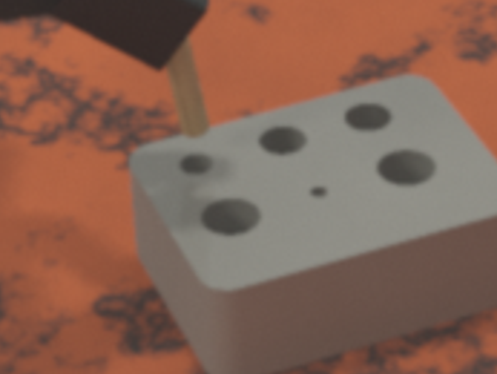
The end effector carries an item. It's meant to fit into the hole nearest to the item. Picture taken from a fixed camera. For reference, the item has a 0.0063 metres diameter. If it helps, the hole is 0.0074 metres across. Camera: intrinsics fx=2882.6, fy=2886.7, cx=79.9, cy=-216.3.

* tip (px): [196, 129]
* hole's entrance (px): [196, 164]
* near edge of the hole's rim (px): [197, 174]
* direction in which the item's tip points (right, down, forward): [0.21, 0.84, 0.51]
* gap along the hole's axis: 7.1 mm
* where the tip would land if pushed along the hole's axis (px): [197, 156]

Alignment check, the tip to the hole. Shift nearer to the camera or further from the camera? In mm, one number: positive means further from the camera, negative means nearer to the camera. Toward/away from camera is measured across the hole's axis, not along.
-2.7

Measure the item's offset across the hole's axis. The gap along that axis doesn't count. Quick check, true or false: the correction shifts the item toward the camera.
True
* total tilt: 8 degrees
